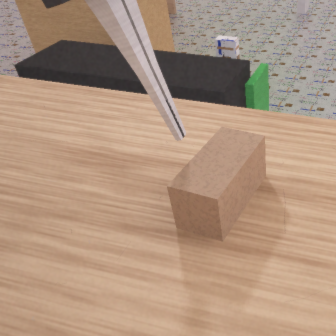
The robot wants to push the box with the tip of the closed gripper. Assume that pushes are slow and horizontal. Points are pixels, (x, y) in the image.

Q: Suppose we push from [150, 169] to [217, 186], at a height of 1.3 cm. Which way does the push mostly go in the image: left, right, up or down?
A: right

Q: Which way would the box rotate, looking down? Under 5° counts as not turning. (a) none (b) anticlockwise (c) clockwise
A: a
